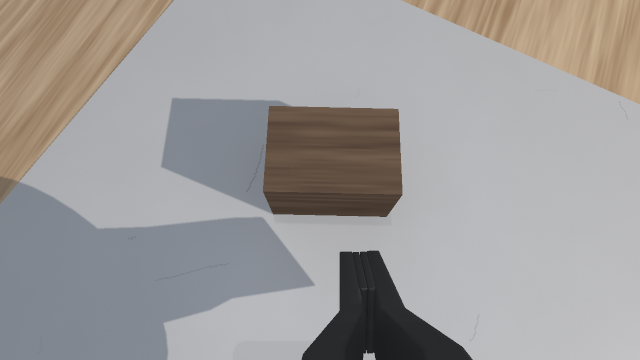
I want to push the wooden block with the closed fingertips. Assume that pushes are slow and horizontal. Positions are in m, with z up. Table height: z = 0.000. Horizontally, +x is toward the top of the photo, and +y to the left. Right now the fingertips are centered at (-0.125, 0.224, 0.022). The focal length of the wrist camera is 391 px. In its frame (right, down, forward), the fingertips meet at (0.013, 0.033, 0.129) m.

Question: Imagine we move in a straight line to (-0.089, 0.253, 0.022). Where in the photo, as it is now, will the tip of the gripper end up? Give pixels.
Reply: (275, 177)

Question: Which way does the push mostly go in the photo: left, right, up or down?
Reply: up

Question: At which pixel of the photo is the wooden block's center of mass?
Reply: (331, 165)

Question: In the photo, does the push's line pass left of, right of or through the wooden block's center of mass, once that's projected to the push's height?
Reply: Left of it

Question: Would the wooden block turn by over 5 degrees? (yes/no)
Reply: yes
